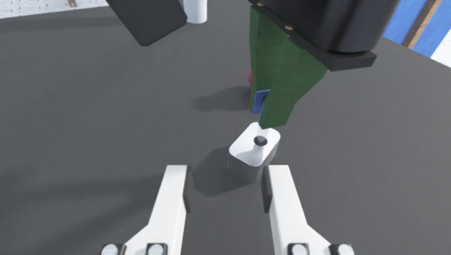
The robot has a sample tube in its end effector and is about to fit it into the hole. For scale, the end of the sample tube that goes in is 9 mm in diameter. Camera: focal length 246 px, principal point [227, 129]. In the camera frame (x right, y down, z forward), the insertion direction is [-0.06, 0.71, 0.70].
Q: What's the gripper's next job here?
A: It's lined up and straight, so slide it straight in.
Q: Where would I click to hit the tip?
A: [260, 141]
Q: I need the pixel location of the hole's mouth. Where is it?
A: [260, 140]
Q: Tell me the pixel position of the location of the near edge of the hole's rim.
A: [259, 146]
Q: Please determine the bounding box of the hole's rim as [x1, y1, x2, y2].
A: [253, 135, 267, 146]
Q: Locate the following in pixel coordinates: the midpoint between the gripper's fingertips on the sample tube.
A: [266, 116]
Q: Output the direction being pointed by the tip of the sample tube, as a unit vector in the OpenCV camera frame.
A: [-0.06, 0.71, 0.71]
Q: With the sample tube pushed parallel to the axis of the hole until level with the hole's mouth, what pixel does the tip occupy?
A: [260, 141]
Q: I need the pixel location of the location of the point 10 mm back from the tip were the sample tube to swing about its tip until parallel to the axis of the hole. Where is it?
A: [262, 133]
